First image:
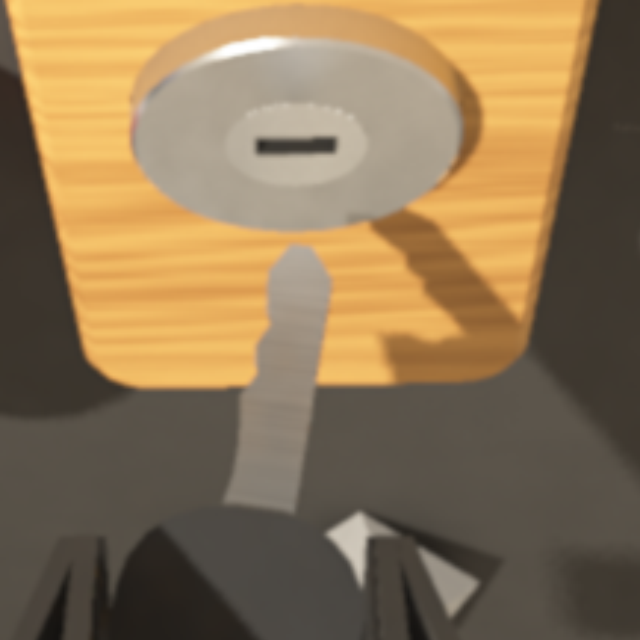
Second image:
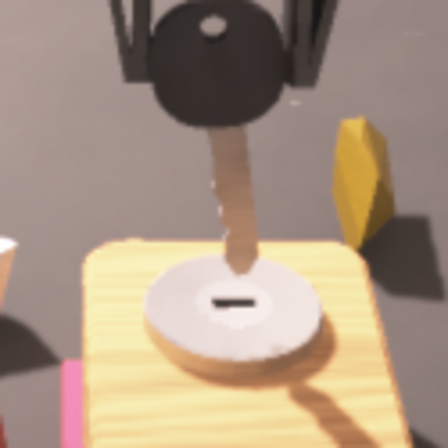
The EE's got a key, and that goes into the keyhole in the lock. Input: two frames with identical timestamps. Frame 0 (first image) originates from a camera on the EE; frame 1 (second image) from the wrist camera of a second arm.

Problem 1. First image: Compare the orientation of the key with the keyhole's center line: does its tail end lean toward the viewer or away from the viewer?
toward

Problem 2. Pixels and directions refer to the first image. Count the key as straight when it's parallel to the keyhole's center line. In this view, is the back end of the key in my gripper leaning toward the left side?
Yes

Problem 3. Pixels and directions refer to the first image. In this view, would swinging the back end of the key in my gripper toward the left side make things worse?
Yes

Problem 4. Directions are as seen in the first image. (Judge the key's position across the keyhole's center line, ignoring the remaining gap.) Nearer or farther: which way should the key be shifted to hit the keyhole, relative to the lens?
Nearer

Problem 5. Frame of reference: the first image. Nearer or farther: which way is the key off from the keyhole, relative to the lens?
Farther
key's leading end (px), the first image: (301, 251)
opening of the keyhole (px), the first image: (296, 145)
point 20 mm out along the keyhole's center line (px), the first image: (298, 355)
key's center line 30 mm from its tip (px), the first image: (246, 568)
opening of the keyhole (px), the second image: (234, 303)
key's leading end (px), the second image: (241, 272)
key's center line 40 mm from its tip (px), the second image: (213, 32)
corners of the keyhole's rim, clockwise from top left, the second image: (211, 298), (255, 298), (256, 308), (212, 308)
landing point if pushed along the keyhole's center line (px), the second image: (237, 316)
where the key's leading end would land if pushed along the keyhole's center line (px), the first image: (300, 168)
